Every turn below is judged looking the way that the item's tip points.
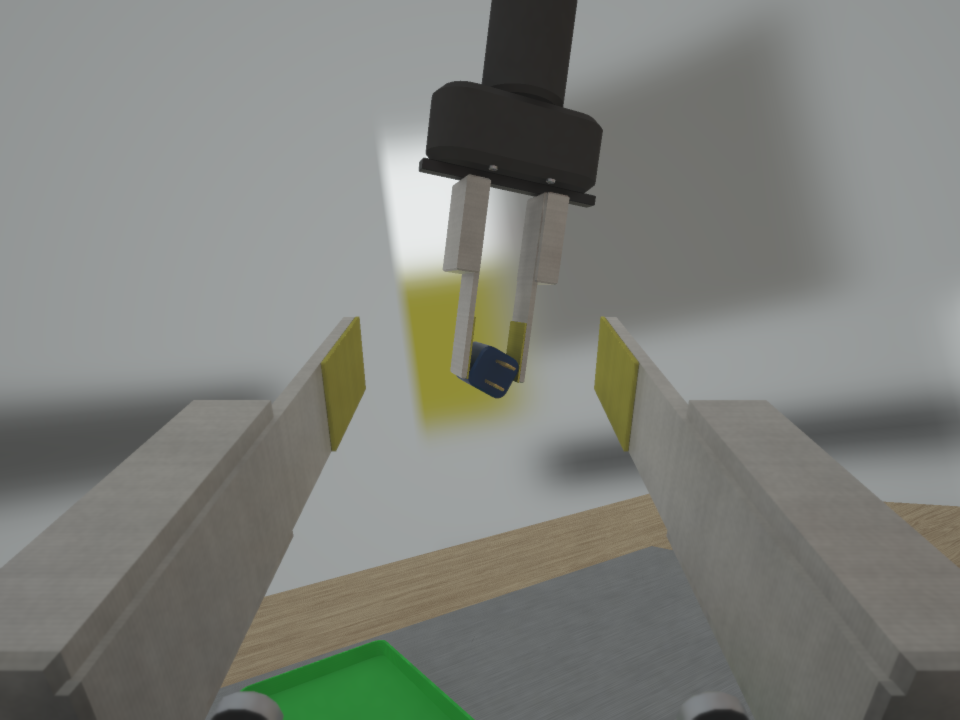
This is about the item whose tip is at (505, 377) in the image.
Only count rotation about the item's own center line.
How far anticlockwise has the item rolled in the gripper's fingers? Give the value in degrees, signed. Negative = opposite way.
23
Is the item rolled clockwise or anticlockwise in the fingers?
Anticlockwise
